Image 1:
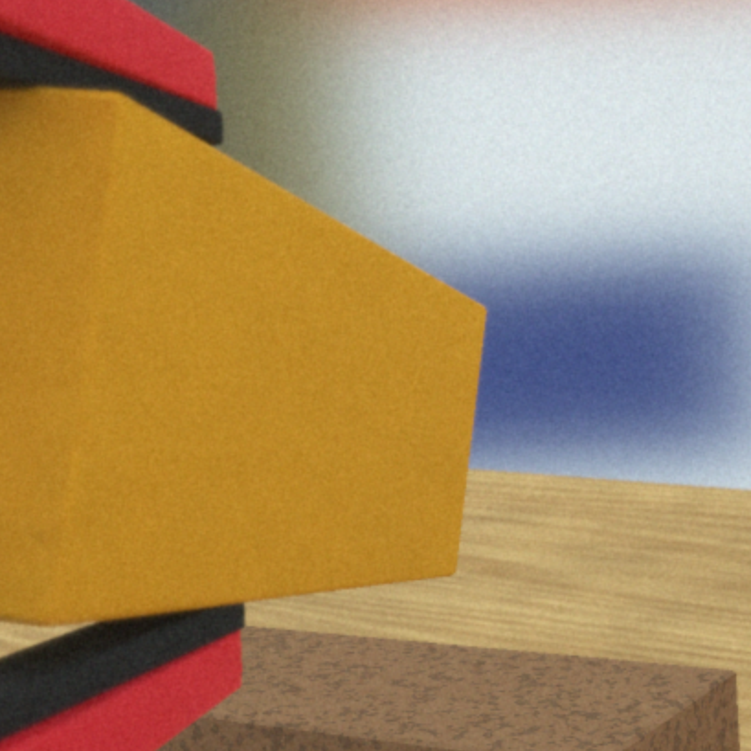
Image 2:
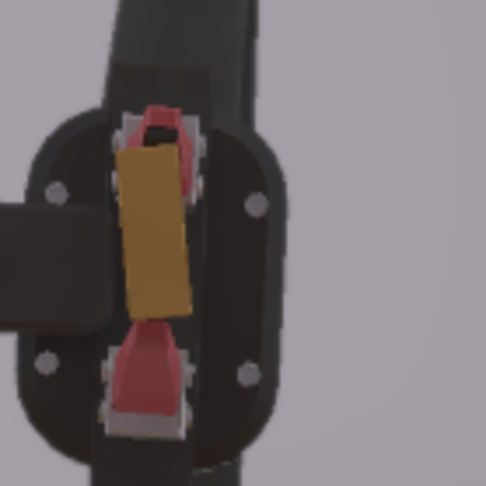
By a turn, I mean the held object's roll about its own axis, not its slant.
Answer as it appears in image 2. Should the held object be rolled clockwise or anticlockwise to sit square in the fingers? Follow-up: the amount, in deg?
clockwise, 8°
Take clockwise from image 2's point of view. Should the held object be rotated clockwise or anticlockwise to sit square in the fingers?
clockwise
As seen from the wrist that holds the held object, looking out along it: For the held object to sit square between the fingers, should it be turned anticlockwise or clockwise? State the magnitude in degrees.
anticlockwise, 8°
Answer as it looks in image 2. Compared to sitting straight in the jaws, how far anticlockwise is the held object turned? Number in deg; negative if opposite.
8
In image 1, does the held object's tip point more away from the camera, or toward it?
away
